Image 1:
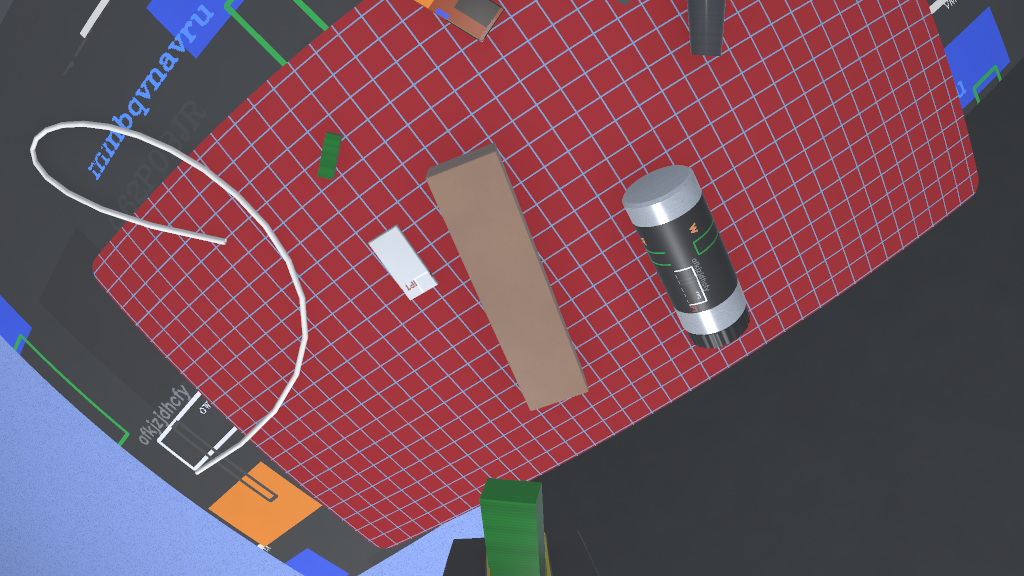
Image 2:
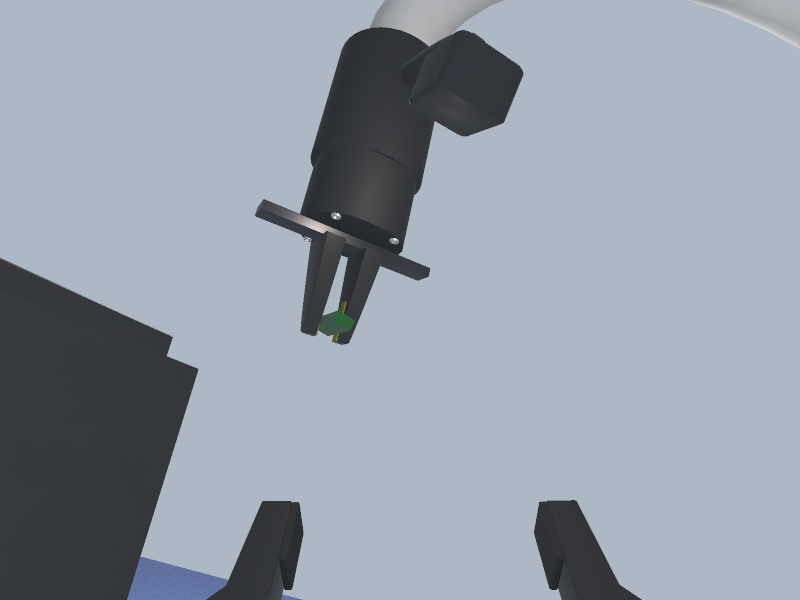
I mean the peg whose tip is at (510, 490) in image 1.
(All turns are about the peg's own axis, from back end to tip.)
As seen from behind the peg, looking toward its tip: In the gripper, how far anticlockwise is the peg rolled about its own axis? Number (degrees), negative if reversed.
15.0
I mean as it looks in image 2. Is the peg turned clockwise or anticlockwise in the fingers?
Clockwise
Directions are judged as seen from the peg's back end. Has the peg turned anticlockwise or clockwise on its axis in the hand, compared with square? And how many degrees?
Anticlockwise, 15.0°
